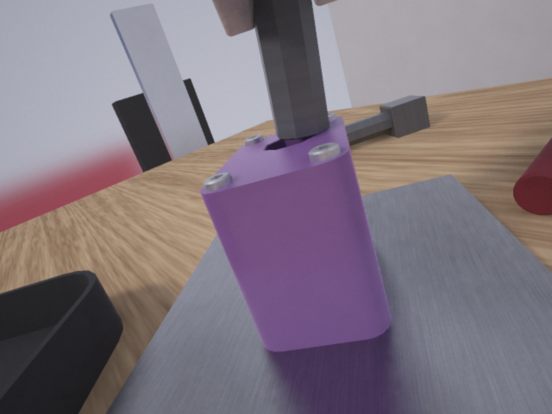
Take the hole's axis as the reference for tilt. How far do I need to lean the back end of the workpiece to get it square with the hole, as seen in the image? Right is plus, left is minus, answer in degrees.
-6°
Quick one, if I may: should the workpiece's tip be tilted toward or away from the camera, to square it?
Toward
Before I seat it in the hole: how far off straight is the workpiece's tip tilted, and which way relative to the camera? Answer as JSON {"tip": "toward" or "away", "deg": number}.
{"tip": "away", "deg": 2}
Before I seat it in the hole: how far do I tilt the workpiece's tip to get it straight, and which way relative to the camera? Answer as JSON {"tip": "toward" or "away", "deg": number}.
{"tip": "toward", "deg": 2}
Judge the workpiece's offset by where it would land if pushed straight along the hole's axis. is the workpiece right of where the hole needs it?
yes
